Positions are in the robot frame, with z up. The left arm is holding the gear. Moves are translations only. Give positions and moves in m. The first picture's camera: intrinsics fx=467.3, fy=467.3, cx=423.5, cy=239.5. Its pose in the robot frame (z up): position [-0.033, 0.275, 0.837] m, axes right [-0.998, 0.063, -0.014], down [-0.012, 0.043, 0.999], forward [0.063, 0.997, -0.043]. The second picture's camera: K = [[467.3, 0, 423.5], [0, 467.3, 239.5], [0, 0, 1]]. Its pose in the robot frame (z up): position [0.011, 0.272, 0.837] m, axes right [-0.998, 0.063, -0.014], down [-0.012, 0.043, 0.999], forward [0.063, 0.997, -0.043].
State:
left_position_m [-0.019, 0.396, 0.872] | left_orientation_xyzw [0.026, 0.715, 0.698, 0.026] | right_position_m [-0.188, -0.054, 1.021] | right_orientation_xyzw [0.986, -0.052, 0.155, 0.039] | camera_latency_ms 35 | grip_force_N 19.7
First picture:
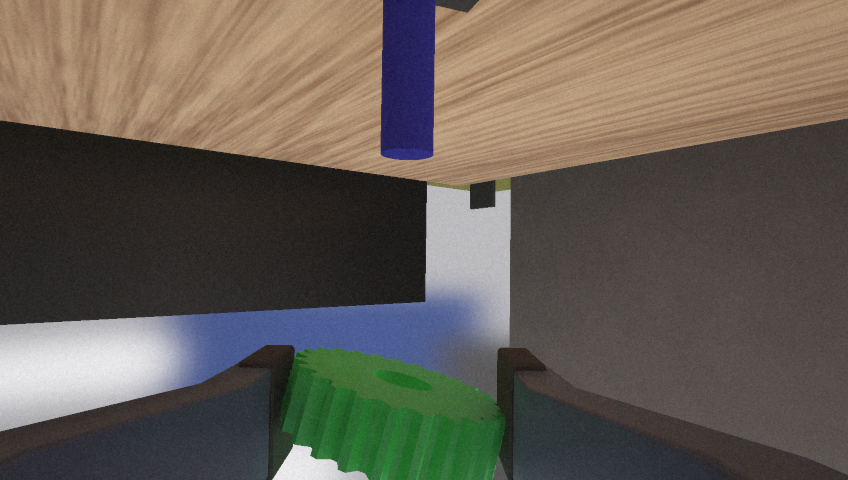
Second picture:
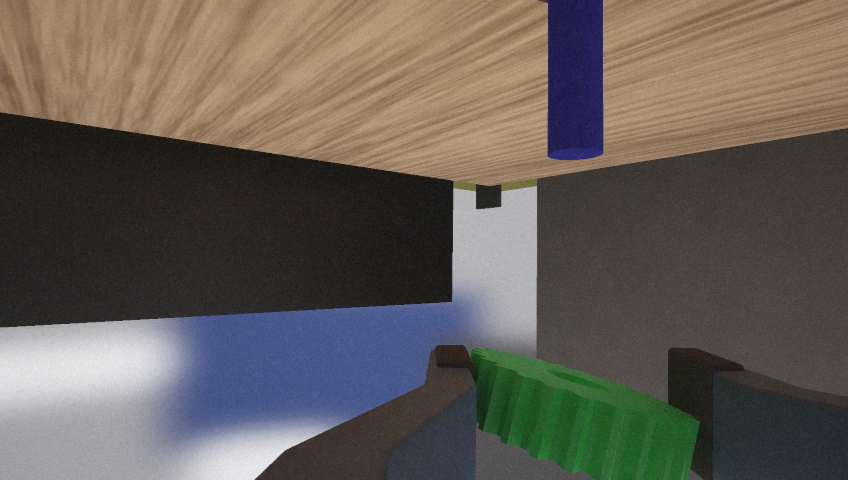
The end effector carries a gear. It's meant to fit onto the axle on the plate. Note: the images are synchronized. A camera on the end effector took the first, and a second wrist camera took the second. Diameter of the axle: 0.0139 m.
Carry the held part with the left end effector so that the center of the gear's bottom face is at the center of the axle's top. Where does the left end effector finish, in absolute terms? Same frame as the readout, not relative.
[-0.019, 0.398, 0.814]
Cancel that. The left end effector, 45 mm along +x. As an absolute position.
[0.026, 0.396, 0.872]
